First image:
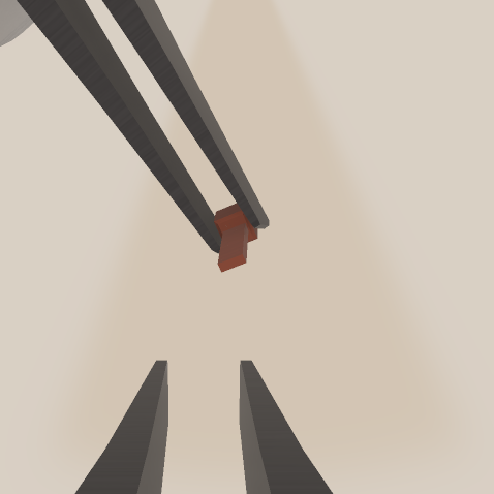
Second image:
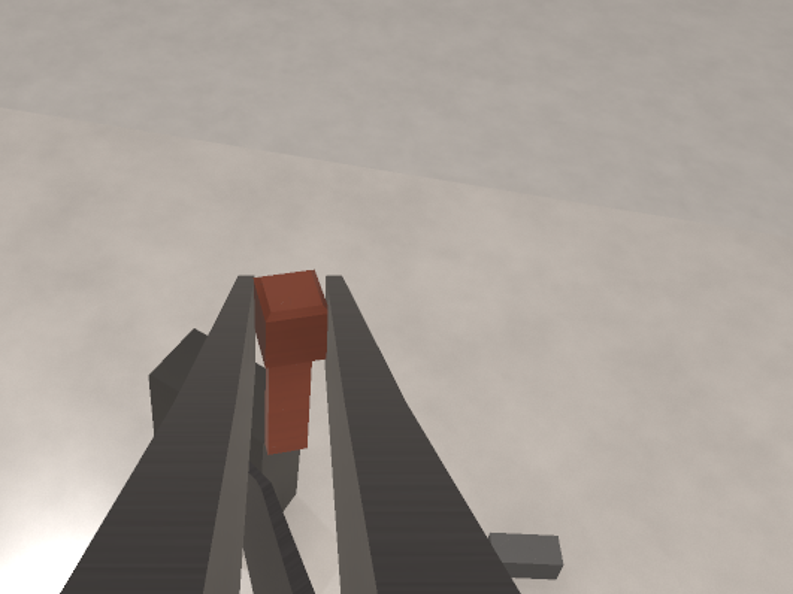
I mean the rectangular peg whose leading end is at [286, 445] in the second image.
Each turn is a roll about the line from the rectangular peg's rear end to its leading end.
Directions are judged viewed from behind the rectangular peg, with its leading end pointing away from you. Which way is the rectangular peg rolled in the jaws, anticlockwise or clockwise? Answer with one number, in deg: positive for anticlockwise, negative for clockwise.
13
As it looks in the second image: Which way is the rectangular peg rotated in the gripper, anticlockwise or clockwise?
Anticlockwise
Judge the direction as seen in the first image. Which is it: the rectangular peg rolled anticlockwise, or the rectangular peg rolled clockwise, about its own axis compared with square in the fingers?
Clockwise
